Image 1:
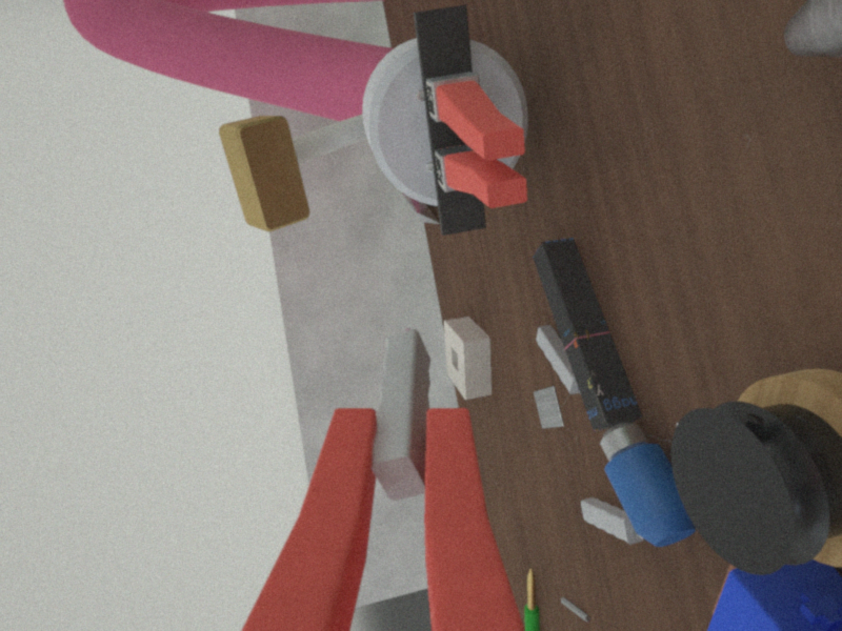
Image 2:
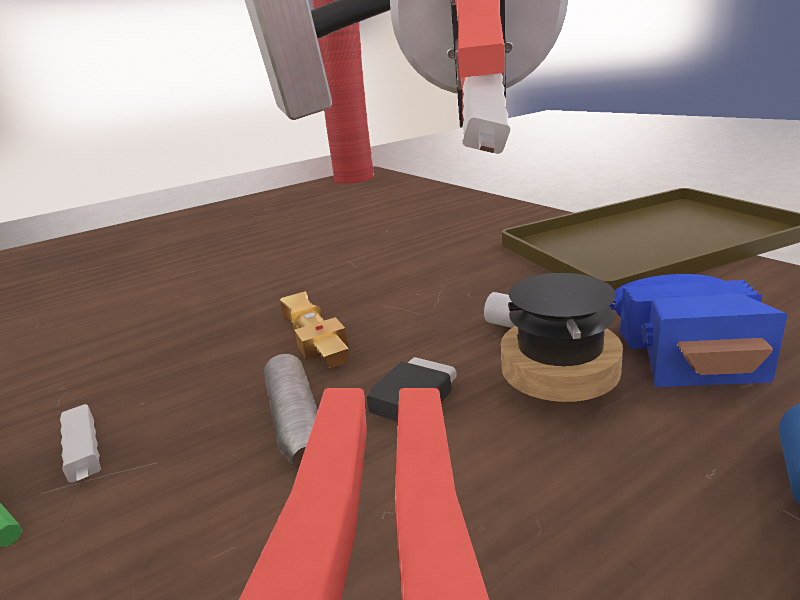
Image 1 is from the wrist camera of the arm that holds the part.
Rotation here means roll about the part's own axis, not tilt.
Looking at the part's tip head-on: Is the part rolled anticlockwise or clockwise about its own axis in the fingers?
clockwise
